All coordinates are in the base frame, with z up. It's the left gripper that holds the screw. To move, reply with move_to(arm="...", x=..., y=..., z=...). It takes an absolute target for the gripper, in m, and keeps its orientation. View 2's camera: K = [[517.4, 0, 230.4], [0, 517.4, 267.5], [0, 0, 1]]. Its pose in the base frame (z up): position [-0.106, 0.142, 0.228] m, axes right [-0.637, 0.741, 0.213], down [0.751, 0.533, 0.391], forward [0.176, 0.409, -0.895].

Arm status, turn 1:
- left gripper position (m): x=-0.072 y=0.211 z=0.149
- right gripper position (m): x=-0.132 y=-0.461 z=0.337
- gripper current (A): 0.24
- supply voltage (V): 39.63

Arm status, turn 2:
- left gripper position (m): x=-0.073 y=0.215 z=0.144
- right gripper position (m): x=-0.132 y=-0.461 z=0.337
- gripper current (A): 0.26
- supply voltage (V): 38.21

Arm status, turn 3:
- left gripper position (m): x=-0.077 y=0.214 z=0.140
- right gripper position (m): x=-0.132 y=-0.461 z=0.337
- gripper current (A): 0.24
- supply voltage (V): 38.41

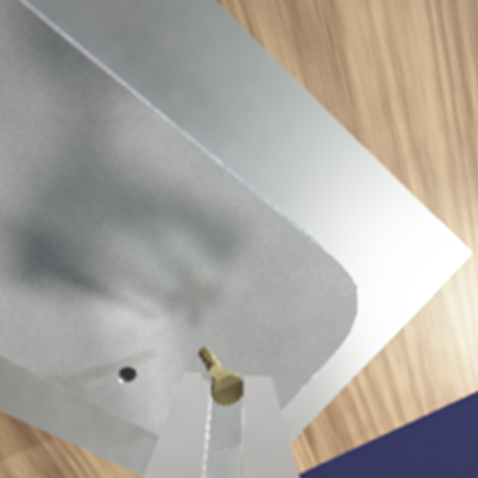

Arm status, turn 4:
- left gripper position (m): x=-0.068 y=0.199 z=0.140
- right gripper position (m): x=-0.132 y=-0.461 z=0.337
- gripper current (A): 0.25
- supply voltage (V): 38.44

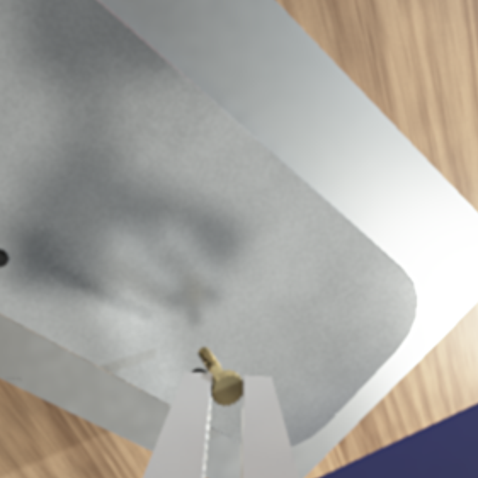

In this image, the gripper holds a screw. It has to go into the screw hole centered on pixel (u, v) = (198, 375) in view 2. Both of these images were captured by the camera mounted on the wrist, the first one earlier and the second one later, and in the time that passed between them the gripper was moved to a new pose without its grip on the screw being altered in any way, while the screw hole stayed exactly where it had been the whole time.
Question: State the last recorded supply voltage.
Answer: 38.44 V
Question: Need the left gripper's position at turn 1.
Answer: x=-0.072 y=0.211 z=0.149
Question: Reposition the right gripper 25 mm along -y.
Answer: move_to(arm="right", x=-0.132, y=-0.486, z=0.337)
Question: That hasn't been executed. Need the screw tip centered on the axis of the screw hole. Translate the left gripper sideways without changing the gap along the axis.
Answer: move_to(arm="left", x=-0.059, y=0.206, z=0.140)
